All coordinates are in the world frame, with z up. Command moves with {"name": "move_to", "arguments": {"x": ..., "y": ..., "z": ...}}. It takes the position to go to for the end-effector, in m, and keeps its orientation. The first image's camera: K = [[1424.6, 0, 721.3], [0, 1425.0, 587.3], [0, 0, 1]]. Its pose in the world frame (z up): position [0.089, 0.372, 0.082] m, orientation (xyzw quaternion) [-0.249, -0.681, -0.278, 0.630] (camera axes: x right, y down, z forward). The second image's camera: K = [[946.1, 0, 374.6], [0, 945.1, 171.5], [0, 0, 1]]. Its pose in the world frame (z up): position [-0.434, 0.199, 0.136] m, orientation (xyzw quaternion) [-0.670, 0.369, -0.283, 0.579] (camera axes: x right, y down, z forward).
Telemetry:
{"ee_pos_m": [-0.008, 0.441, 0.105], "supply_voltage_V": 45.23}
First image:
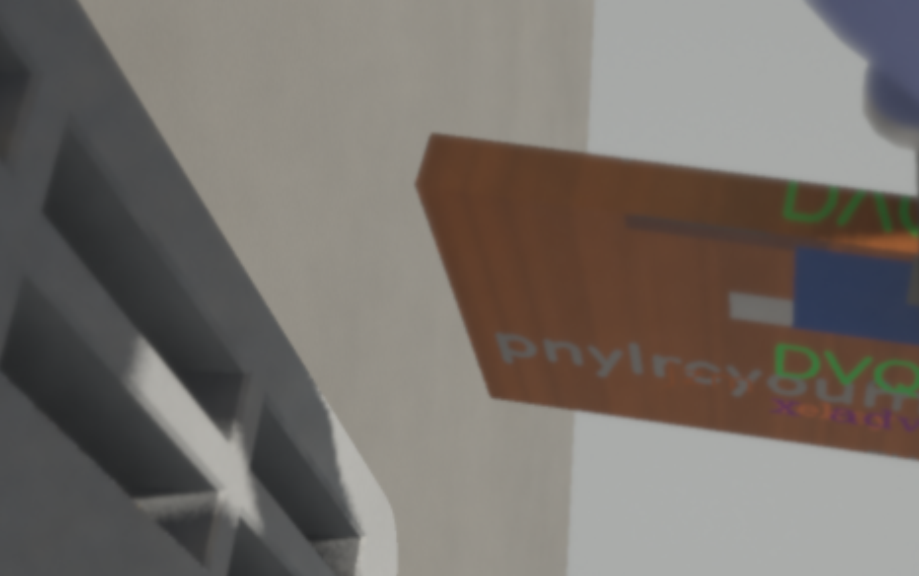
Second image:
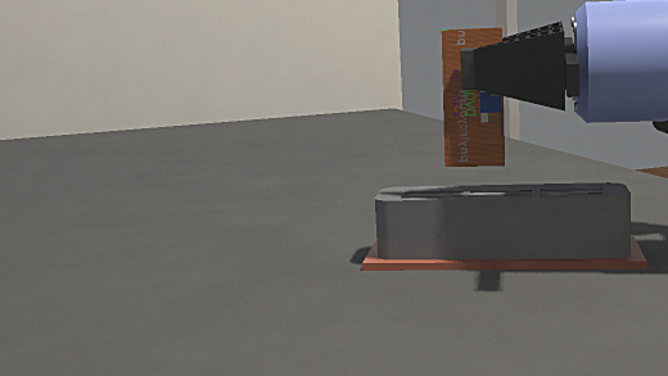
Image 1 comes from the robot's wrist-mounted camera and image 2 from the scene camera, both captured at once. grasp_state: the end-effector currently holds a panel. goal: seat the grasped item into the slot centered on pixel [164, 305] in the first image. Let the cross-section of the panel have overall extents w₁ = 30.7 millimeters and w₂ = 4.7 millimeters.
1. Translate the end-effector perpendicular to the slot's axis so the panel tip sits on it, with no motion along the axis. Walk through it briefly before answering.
Now at [-0.008, 0.441, 0.105]
Move by [0.015, -0.006, 0.000]
x: -0.008 + 0.015 = 0.007
y: 0.441 - 0.006 = 0.435
z: 0.105 + 0.000 = 0.105
=> {"name": "move_to", "arguments": {"x": 0.007, "y": 0.435, "z": 0.105}}

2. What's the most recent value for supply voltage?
45.23 V

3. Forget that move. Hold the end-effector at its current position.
{"name": "move_to", "arguments": {"x": -0.008, "y": 0.441, "z": 0.105}}
